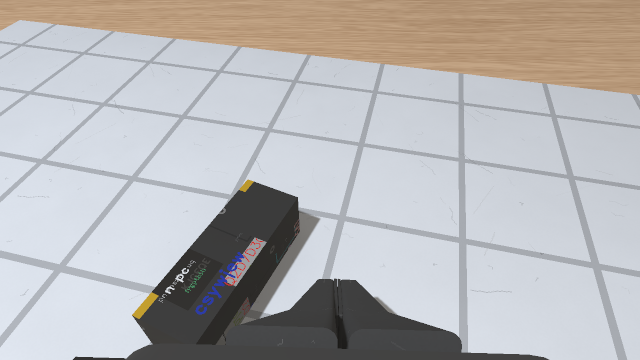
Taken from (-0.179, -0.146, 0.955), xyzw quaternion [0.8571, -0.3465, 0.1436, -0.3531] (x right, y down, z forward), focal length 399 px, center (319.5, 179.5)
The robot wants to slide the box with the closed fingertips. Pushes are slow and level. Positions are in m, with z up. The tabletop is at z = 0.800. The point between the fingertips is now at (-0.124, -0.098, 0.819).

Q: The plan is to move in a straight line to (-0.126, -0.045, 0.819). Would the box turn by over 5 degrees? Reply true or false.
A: true

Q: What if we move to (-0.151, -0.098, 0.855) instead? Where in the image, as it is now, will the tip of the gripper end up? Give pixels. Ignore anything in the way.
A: (272, 296)

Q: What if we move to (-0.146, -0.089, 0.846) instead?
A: (269, 281)

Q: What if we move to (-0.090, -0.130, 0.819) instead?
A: (463, 297)

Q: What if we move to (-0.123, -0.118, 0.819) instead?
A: (382, 335)

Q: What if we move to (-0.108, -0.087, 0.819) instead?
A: (344, 255)
